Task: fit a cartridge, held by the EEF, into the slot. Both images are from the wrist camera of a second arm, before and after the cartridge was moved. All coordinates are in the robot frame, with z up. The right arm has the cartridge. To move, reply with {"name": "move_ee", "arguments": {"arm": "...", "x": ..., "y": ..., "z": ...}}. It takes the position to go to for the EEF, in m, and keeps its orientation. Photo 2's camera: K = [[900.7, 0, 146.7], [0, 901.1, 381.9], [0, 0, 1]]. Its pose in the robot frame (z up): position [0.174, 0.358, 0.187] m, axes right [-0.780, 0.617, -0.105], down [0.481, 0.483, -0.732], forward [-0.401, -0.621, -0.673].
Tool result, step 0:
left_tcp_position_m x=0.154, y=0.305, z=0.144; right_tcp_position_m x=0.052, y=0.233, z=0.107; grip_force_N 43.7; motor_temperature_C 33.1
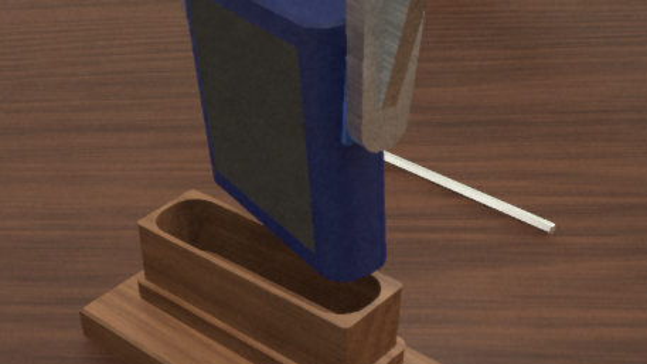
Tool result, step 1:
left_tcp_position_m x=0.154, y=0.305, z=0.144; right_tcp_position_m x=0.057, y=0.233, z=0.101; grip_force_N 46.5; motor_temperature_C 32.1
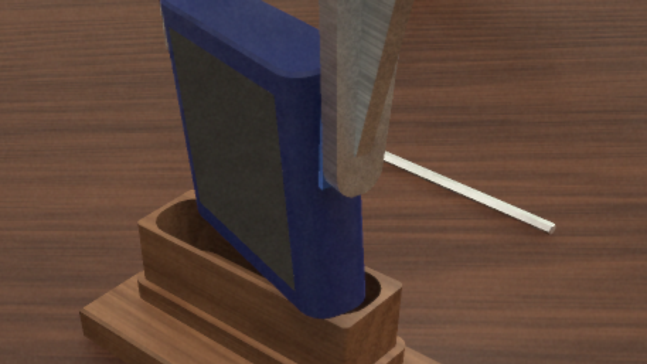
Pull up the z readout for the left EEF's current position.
0.144 m
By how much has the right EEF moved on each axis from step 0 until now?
x=0.005, y=0.000, z=-0.006
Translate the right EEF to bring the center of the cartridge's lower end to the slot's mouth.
{"name": "move_ee", "arguments": {"arm": "right", "x": 0.057, "y": 0.229, "z": 0.099}}
